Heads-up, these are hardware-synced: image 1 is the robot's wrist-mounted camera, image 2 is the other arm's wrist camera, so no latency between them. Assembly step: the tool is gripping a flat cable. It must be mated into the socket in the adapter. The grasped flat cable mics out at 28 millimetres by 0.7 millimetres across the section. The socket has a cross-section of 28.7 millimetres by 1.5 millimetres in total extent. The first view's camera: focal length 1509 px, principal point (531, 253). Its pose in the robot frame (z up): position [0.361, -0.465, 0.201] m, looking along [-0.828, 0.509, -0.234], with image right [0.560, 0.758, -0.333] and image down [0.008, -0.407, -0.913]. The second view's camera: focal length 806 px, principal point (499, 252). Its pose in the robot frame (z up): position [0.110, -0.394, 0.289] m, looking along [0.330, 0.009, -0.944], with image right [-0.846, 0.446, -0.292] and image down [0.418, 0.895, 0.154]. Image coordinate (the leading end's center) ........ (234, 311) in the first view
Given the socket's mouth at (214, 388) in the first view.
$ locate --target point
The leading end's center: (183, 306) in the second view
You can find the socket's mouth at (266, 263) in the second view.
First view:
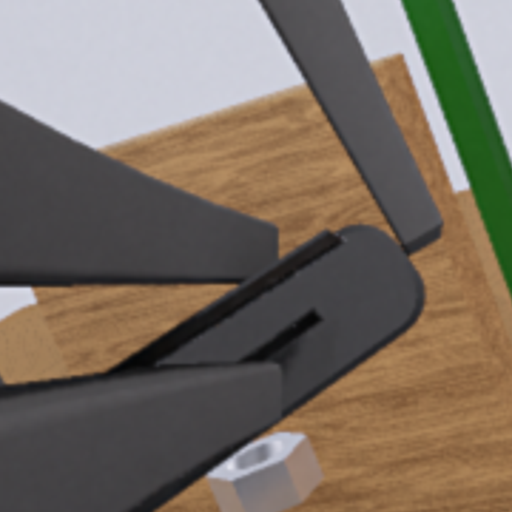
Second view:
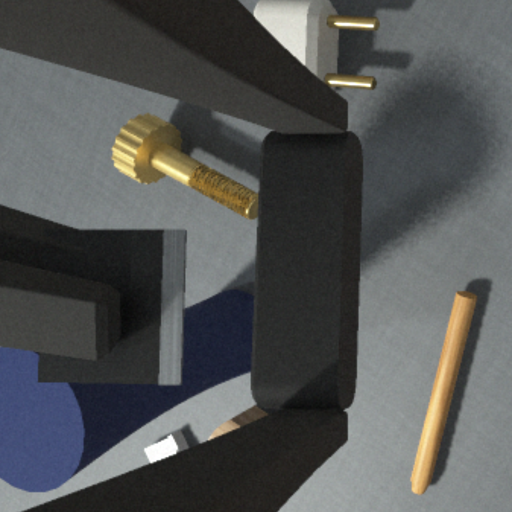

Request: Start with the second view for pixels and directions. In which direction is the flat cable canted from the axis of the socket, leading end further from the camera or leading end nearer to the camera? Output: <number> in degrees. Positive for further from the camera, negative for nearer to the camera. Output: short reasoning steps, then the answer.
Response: Leading end at (183, 306)
10 mm back along its center line: (130, 306)
If it were straight, that would be at (130, 306)
The difference has a component of 0.1 px further from the camera
At about 2.82 px/mm, that's 0.1 / 2.82 = 0.0 mm
Its back end leans asin(0.0 / 10) = 0° that way
Answer: 0
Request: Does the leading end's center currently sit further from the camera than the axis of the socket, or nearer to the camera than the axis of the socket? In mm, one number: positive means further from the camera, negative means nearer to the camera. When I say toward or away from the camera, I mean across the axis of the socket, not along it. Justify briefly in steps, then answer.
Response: Leading end at (183, 306), socket at (266, 263)
Gap along the axis ≈ 13.3 mm
Pushed straight in, it lands at (255, 307)
Its miss has a component of 10.2 px nearer to the camera
Scale that way ≈ 1.91 px/mm
Offset = 10.2 / 1.91 = 5.3 mm
Answer: -5.3
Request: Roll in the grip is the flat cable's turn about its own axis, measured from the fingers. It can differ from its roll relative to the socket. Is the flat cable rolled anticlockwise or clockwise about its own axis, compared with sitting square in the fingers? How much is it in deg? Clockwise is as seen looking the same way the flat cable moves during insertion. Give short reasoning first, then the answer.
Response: Across its leading end, its midline runs from (181, 381) to (185, 232)
Square in the fingers, that would run from (198, 366) to (167, 241)
So it's rolled about 32° anticlockwise
Answer: Anticlockwise, 32°
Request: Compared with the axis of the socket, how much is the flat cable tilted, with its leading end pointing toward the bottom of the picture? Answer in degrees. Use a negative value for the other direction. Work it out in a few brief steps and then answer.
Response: Leading end at (183, 306)
10 mm back along its center line: (130, 306)
If it were straight, that would be at (130, 306)
The difference has a component of 0.1 px toward the bottom of the picture
At about 5.51 px/mm, that's 0.1 / 5.51 = 0.0 mm
Its back end leans asin(0.0 / 10) = 0° that way
Answer: 0
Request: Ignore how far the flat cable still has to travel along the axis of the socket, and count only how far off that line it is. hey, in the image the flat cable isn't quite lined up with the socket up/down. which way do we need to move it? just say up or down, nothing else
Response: up
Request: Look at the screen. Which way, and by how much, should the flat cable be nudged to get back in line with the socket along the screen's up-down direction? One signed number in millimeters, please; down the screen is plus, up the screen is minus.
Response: -8.2 mm
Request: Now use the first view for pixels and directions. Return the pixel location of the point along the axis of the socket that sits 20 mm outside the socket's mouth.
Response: (184, 401)
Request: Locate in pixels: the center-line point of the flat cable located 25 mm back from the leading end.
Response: (196, 316)
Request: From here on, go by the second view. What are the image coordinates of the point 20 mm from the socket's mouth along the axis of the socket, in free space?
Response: (163, 262)
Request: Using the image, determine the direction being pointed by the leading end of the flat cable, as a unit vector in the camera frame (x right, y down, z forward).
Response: [1.00, 0.01, -0.06]
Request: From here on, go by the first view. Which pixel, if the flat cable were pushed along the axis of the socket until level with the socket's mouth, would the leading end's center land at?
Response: (250, 310)
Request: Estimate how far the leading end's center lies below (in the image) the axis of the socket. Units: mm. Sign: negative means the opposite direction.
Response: -9.0
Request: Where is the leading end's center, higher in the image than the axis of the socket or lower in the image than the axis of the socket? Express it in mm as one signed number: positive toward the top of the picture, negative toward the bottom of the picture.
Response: 9.0
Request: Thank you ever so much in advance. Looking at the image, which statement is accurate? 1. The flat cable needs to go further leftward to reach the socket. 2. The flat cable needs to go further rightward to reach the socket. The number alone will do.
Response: 1
